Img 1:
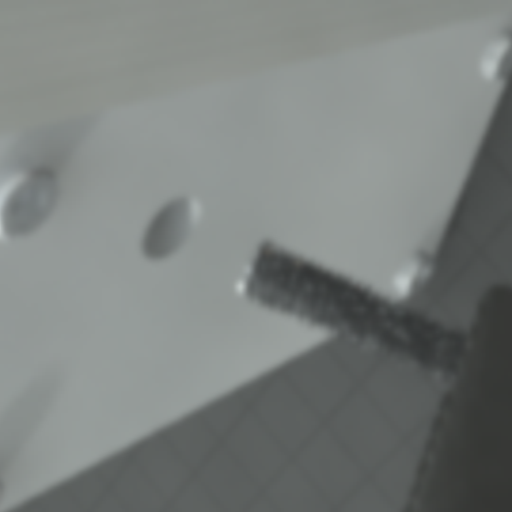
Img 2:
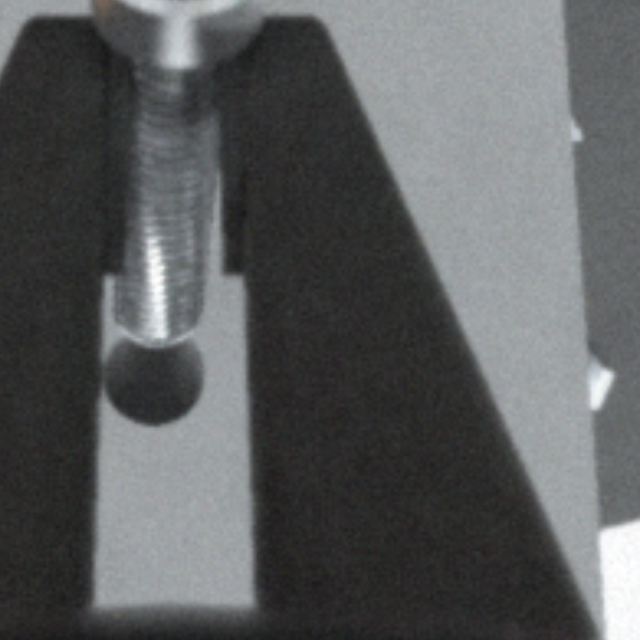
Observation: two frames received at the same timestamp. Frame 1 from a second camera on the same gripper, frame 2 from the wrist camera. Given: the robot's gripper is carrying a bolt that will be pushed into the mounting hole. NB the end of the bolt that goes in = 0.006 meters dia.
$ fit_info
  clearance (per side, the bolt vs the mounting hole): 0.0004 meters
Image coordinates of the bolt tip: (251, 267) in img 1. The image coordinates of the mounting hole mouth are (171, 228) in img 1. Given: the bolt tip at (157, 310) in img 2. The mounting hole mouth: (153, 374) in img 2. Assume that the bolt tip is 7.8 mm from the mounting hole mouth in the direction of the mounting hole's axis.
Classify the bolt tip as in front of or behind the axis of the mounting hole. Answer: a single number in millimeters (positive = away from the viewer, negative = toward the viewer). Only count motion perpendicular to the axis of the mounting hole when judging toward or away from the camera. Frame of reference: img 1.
+2
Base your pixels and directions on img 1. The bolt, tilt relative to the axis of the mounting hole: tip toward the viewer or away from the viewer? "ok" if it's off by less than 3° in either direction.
toward
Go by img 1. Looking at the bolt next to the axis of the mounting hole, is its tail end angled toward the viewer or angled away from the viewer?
away
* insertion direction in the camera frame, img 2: [-0.04, 0.36, 0.93]
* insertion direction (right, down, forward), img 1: [-0.78, -0.57, 0.27]
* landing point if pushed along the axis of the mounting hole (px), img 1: (190, 221)
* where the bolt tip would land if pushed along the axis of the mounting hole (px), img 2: (153, 337)
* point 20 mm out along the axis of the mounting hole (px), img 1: (334, 353)
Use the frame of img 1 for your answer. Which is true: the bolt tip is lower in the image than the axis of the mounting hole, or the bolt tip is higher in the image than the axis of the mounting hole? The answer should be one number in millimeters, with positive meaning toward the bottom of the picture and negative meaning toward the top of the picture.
-2
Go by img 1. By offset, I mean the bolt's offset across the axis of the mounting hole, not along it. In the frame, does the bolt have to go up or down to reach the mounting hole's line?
It has to go down in the frame.
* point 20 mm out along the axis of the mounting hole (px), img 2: (165, 303)
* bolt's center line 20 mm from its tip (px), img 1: (453, 355)
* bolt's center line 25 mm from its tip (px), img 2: (174, 44)
